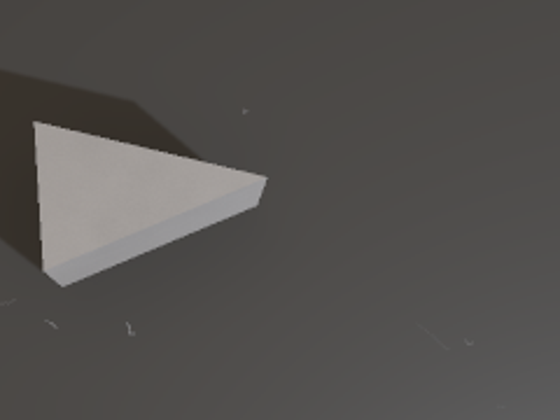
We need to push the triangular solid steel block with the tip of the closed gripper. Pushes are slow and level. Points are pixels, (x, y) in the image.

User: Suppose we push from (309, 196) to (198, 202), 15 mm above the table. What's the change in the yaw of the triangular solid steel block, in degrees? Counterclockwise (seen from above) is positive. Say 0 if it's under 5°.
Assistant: 0
